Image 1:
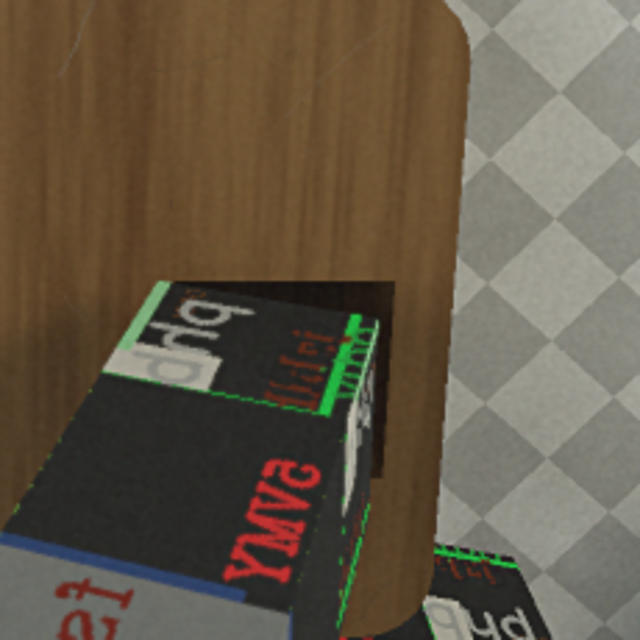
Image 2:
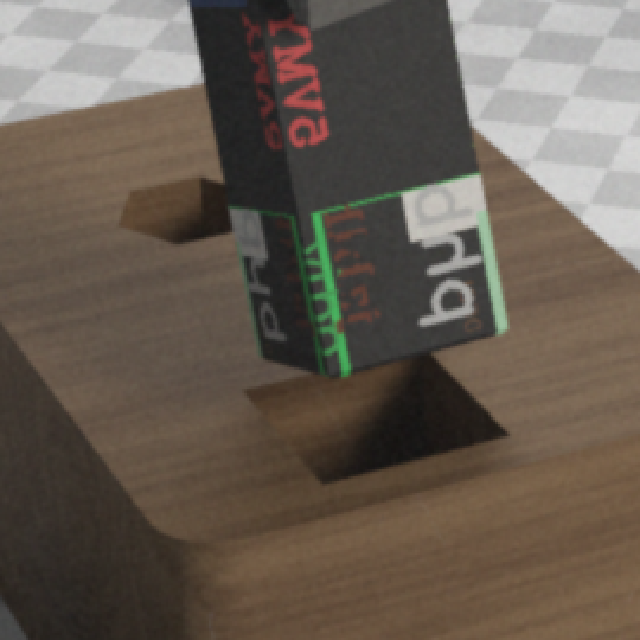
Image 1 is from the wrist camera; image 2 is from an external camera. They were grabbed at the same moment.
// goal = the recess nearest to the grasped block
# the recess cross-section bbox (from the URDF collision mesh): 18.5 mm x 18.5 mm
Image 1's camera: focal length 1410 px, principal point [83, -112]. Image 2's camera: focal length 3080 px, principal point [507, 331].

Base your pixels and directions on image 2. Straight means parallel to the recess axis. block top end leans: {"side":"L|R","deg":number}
{"side":"L","deg":9.0}
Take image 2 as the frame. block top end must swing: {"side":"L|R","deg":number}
{"side":"R","deg":9.0}
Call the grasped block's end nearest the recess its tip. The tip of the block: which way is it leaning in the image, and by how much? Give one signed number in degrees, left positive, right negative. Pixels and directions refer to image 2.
-9.0°
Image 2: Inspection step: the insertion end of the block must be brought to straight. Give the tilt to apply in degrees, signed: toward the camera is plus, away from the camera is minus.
-19.1°
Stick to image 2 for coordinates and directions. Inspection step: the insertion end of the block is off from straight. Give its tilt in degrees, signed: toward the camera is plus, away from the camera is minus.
19.1°
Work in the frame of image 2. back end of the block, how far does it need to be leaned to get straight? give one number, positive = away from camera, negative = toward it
-19.1°
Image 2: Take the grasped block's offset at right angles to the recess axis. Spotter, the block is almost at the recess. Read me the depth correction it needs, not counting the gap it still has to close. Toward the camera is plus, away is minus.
+2.8 mm
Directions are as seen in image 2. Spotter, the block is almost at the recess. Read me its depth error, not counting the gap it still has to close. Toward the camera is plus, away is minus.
-2.8 mm
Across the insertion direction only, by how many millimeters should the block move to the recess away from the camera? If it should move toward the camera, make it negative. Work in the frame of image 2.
-2.8 mm
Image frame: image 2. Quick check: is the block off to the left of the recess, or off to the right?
It's off to the right.
